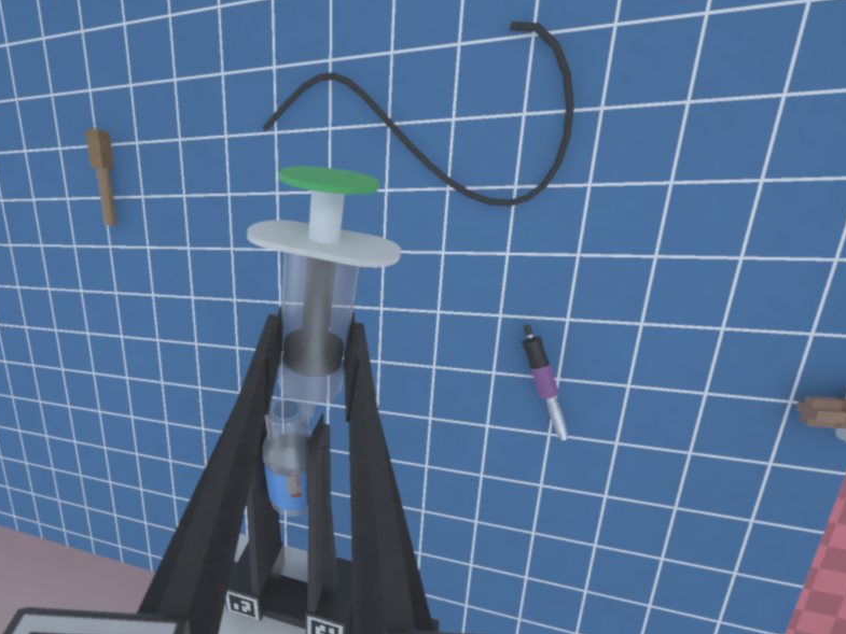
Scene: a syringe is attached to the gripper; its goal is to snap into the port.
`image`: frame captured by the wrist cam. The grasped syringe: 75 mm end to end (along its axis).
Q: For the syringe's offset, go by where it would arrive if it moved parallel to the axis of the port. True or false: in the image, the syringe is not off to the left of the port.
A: True
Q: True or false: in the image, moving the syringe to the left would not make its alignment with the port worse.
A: True
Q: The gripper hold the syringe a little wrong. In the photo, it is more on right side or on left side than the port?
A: Right side
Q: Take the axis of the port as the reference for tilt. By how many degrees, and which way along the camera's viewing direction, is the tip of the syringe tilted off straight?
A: 4° toward the camera
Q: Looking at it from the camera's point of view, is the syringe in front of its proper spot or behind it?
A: front
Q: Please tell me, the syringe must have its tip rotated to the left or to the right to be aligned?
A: To the right.
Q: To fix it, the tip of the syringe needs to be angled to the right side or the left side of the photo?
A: It needs to be angled to the right side.
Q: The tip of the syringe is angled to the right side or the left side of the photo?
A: It is angled to the left side.
